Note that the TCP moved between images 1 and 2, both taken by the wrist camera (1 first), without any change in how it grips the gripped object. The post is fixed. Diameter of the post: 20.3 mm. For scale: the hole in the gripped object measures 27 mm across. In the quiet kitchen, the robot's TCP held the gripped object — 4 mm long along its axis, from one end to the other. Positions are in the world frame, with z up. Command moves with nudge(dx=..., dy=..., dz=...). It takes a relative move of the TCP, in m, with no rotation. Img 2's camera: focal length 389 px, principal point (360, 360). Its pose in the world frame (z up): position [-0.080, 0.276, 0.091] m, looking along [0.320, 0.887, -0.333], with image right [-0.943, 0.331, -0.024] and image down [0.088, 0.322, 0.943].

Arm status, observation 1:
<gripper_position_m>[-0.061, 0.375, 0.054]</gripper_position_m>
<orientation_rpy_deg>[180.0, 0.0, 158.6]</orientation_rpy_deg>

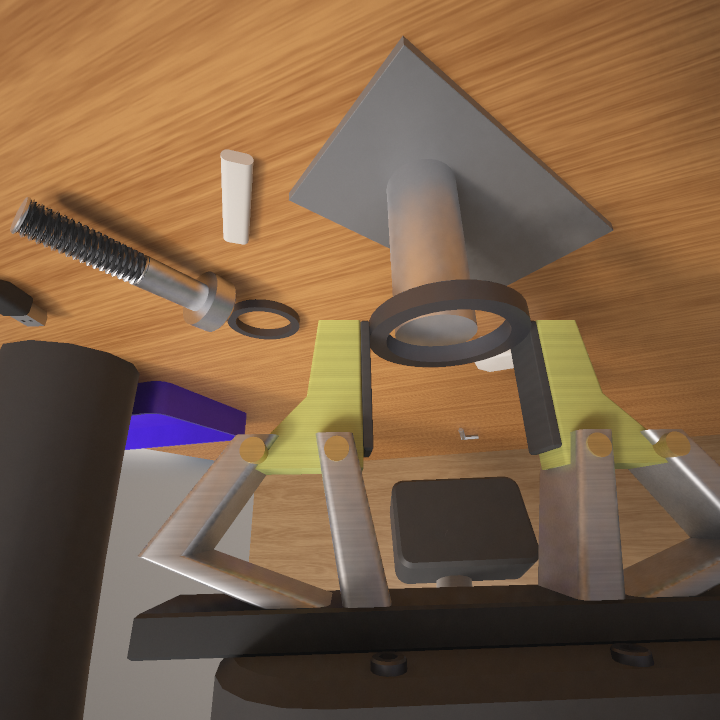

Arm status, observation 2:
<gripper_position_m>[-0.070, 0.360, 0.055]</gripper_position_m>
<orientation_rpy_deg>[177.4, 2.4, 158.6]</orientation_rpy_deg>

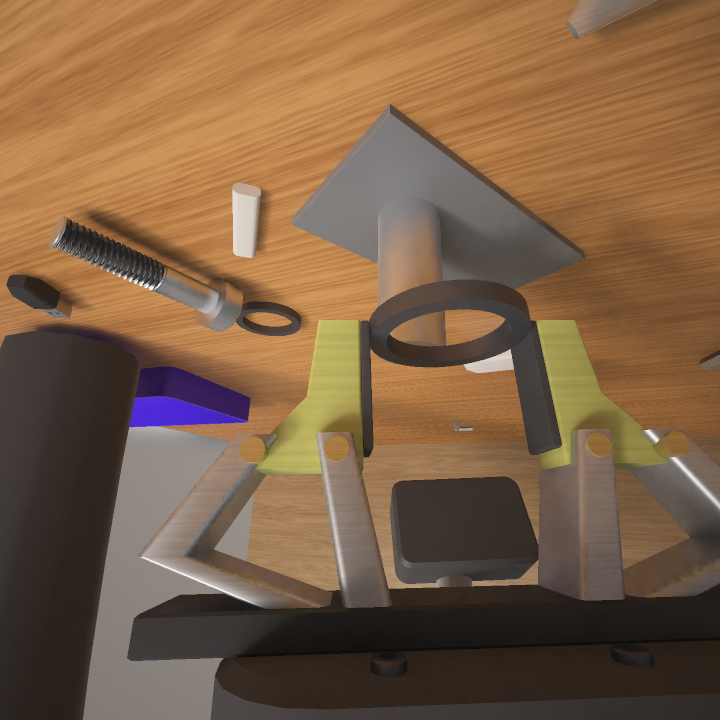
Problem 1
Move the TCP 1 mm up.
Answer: nudge(dx=0.000, dy=0.000, dz=0.001)

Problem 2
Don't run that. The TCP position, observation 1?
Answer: [-0.061, 0.375, 0.054]

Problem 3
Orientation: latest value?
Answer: [177.4, 2.4, 158.6]
